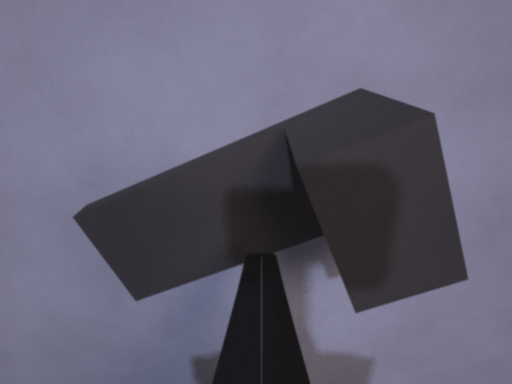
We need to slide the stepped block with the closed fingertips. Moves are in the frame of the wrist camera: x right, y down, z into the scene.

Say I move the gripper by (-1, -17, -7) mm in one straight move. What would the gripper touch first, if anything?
Nothing

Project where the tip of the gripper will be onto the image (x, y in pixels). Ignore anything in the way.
(256, 207)
